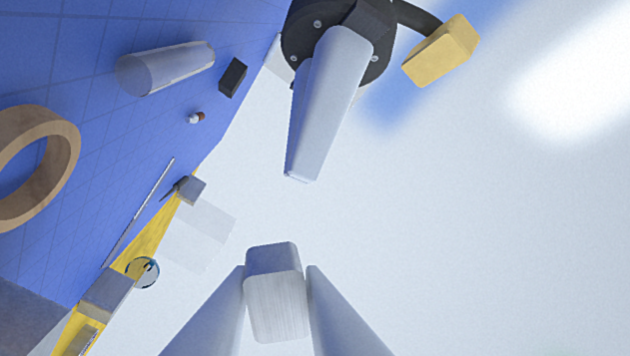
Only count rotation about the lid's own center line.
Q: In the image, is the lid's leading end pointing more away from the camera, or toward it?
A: Away

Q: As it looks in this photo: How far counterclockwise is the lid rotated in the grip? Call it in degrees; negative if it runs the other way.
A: +7.9

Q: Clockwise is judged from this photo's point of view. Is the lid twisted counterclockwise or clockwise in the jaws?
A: Counterclockwise
